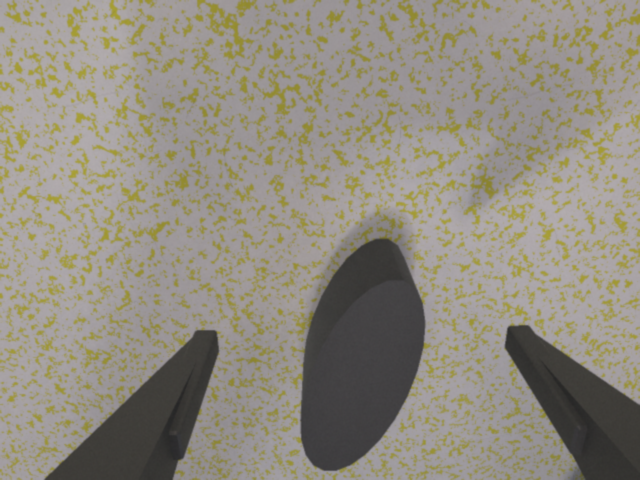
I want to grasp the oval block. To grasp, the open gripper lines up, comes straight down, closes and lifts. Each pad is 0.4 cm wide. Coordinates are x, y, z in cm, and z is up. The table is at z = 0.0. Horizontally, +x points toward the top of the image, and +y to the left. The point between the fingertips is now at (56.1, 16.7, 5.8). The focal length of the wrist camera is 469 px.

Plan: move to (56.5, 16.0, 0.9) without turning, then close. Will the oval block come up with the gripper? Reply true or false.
false

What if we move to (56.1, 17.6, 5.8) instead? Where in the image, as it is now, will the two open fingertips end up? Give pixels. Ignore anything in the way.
(186, 340) and (472, 336)

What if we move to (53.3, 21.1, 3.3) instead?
(112, 367) and (337, 364)

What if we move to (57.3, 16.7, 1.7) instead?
(239, 239) and (466, 235)
